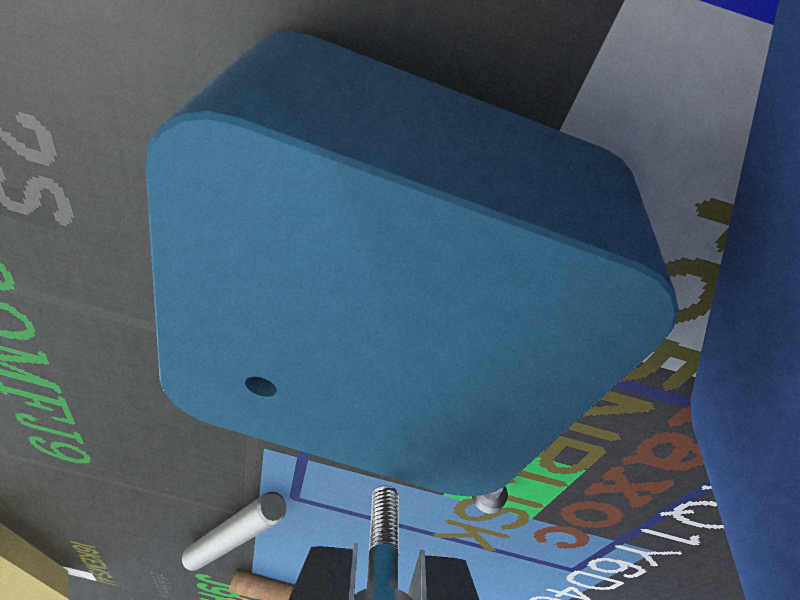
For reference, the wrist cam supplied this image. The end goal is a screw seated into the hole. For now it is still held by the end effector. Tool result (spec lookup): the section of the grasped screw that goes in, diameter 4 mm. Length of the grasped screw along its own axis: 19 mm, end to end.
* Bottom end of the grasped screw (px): (385, 493)
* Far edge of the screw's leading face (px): (382, 501)
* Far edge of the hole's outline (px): (260, 395)
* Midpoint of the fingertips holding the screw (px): (383, 573)
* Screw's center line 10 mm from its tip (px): (383, 559)
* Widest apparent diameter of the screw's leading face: 27 px
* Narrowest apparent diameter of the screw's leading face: 17 px
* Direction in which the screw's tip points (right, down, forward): [0.01, -0.53, 0.85]
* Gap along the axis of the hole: 2.5 mm
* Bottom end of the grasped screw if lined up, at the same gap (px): (253, 403)
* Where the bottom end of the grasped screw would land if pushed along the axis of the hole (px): (388, 477)
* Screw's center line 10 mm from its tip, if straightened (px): (372, 565)
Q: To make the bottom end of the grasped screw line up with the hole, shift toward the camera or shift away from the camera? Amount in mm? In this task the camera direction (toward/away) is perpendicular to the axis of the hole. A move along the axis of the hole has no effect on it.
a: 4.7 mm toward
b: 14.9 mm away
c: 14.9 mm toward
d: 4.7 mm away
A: c
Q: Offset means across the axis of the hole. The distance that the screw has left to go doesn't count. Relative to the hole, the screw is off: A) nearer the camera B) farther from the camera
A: B
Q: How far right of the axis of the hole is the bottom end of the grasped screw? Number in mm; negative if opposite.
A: 20.5
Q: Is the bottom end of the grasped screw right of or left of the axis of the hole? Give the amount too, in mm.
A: Right, 20.5 mm
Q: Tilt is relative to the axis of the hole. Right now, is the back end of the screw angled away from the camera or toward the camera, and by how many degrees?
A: Toward the camera, 13.1 degrees
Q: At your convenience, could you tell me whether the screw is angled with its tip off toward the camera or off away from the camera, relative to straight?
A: Away
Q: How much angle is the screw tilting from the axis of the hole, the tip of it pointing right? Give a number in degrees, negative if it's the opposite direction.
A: -5.3
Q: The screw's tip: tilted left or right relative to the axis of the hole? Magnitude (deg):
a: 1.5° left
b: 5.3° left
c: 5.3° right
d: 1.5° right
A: b
